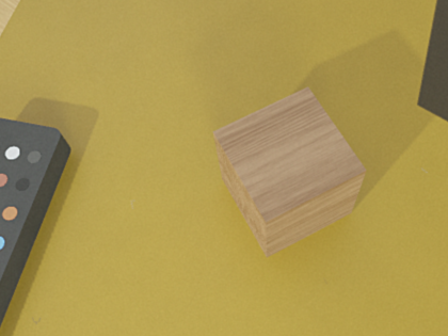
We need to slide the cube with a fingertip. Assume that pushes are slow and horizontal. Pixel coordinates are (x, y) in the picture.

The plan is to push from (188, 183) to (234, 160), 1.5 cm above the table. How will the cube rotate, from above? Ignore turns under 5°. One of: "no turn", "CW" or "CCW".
CW
